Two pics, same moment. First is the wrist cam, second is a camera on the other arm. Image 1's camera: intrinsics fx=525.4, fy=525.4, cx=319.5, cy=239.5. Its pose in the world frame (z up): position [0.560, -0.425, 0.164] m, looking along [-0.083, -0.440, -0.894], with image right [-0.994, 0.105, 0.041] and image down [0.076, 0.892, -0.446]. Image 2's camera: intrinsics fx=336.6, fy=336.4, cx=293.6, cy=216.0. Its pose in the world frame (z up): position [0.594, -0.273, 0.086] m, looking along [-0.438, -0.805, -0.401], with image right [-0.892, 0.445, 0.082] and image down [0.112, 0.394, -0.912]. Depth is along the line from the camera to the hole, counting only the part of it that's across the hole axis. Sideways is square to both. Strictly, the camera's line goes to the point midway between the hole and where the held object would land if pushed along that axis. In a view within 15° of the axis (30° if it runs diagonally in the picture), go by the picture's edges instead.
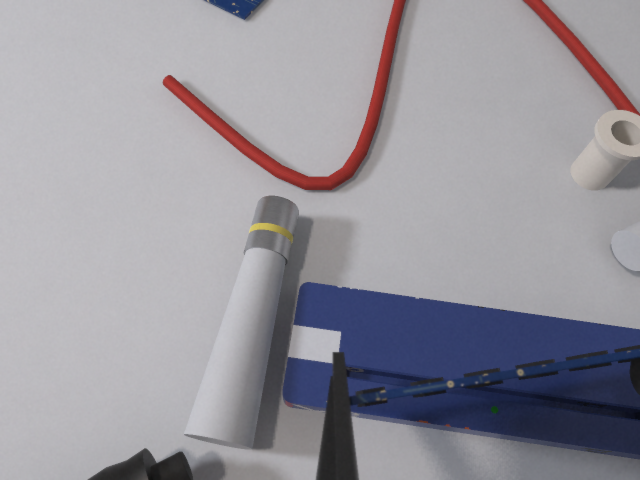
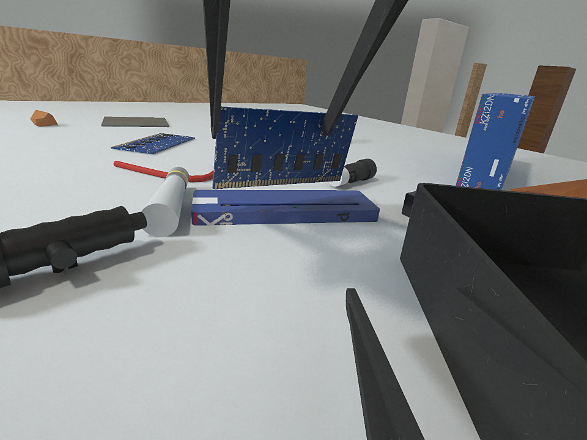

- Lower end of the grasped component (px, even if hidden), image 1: (482, 378)
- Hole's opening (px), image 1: (494, 392)
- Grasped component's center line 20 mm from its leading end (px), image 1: (515, 373)
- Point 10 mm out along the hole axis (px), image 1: (506, 386)
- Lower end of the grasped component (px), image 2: (282, 184)
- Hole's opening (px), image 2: (293, 204)
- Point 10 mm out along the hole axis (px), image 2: (294, 189)
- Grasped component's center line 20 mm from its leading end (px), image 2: (288, 153)
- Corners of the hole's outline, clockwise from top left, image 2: (222, 203), (356, 202), (358, 204), (222, 205)
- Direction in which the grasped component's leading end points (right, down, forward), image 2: [-0.19, 0.85, 0.50]
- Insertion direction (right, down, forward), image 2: [-0.08, 0.91, 0.40]
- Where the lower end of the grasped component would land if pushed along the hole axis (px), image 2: (281, 203)
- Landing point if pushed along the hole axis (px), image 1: (468, 387)
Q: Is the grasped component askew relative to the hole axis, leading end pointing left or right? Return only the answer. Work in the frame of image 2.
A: Left
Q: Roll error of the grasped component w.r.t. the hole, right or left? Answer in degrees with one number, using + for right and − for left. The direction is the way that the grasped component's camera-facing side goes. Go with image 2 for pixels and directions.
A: 17
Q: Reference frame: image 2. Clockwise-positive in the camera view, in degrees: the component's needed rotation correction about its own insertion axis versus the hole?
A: 17°
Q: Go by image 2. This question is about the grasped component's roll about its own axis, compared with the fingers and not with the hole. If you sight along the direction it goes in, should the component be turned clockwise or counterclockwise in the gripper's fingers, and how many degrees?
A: Clockwise, 9 degrees
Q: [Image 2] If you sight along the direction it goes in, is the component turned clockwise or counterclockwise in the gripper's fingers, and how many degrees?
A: Counterclockwise, 9 degrees
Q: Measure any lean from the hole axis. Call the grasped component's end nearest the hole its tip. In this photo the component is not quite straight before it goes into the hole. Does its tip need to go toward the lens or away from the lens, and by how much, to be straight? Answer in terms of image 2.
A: Toward the lens, 6°
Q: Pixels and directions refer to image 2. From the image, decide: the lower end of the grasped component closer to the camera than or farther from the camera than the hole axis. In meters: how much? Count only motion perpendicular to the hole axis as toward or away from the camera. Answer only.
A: 0.0013 m closer
